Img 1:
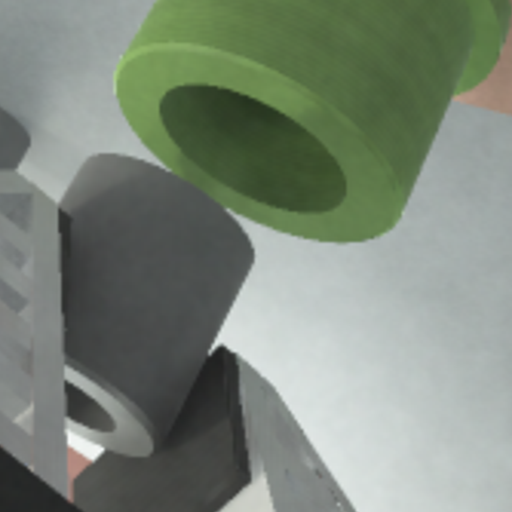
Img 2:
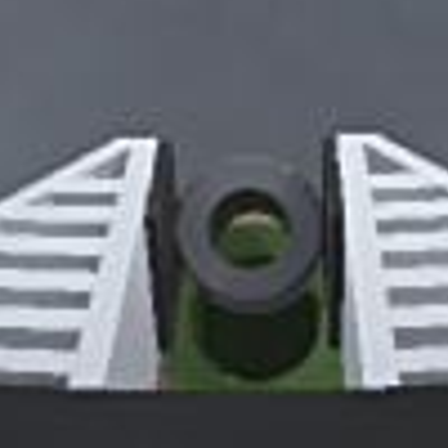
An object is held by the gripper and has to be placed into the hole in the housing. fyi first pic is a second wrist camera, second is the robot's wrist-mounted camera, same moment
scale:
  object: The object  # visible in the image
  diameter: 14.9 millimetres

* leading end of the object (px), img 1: (166, 215)
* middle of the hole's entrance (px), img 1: (250, 150)
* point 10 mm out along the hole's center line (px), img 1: (191, 265)
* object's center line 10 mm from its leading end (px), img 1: (103, 329)
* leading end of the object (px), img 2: (254, 249)
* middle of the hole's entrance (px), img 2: (255, 317)
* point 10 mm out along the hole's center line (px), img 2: (251, 311)
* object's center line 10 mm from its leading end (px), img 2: (250, 236)
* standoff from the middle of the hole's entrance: 0.49 cm
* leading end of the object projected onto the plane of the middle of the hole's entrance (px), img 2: (256, 254)
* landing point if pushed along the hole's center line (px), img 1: (194, 162)

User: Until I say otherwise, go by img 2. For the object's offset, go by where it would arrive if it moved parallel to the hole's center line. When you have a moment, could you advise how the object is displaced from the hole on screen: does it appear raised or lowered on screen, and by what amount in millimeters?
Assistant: Raised, 7.5 mm

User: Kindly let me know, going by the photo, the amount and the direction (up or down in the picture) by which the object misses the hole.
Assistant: Up, 7.5 mm

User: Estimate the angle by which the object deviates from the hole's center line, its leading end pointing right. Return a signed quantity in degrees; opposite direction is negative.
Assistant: 0

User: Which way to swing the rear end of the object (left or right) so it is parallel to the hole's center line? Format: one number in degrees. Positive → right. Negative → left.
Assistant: 0

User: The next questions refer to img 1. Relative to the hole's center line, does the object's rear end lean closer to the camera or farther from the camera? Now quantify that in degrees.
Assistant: 0°

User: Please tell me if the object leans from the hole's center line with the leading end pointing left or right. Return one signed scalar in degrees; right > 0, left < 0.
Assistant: 1

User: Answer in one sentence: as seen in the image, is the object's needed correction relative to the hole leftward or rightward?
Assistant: Its needed correction is rightward.

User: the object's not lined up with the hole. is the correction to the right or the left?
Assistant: to the right
